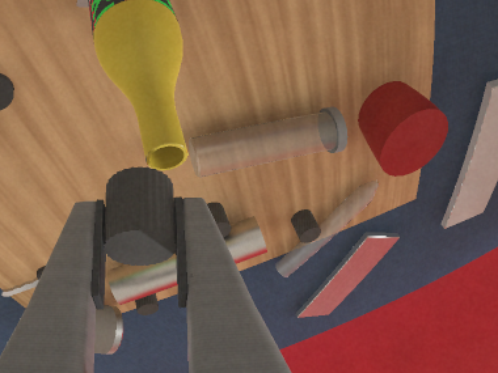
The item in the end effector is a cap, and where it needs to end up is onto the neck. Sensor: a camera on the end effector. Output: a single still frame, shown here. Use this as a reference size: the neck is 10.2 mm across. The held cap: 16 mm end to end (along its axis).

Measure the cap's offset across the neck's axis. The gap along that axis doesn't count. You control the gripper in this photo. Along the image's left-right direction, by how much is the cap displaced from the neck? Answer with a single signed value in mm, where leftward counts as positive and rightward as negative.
+7.7 mm

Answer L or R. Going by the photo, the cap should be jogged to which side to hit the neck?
R

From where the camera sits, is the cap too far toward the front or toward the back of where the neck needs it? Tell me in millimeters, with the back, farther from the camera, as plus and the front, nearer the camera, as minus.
+2.0 mm

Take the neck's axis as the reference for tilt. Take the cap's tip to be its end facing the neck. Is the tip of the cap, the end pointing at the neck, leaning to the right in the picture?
Yes

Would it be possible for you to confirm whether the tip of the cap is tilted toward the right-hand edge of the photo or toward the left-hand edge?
It is tilted toward the right-hand edge.

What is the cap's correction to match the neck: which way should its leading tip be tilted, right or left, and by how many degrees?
Left, 7.3 degrees

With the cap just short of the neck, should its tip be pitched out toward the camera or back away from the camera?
Out toward the camera

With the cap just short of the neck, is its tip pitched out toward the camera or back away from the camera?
Back away from the camera
